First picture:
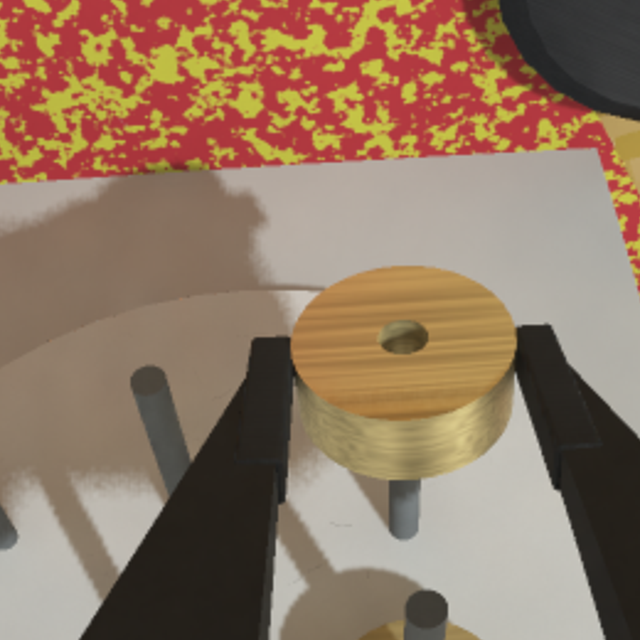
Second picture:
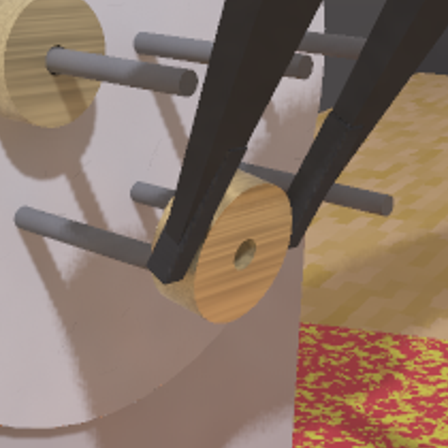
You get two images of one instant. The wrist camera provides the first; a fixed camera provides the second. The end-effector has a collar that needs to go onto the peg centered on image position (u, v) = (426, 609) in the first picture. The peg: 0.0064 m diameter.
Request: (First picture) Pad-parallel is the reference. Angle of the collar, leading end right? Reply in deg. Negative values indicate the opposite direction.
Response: +2
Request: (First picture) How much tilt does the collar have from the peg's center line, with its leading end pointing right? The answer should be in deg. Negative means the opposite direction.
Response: +2
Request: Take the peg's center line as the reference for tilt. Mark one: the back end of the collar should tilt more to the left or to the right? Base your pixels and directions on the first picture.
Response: right
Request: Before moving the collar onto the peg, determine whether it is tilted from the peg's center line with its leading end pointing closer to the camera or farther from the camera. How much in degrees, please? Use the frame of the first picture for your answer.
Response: Closer, 9 deg
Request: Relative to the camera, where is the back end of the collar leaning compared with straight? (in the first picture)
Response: Away from the camera
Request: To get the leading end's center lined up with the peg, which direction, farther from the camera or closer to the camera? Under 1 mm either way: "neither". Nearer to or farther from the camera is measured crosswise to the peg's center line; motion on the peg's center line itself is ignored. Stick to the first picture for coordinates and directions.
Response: Closer
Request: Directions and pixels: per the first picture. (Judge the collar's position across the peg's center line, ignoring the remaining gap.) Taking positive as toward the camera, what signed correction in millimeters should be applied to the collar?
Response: +34 mm
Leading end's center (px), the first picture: [406, 398]
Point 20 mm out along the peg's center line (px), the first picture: [431, 550]
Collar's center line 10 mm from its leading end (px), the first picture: [404, 354]
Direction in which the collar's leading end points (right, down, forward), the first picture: [0.10, 0.79, 0.60]
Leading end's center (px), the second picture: [200, 232]
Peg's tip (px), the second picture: [188, 83]
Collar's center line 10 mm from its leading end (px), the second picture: [232, 248]
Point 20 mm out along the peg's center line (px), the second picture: [256, 95]
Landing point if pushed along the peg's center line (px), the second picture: [185, 228]
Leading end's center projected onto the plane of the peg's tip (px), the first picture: [405, 414]
